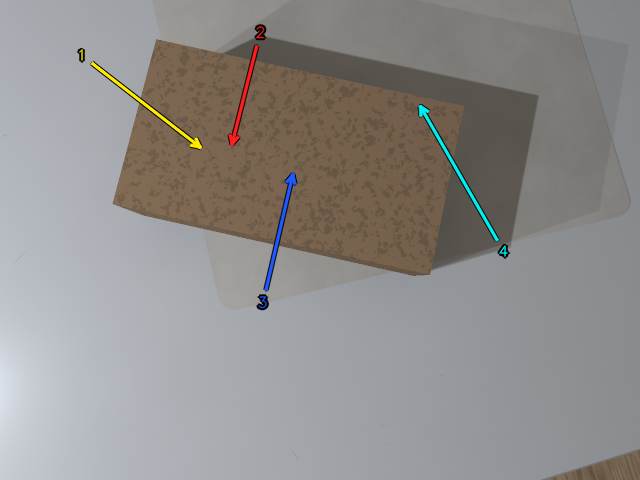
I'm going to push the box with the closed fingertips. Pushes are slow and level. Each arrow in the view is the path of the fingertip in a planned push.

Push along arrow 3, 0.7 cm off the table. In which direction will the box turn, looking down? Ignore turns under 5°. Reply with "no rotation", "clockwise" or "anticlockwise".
no rotation
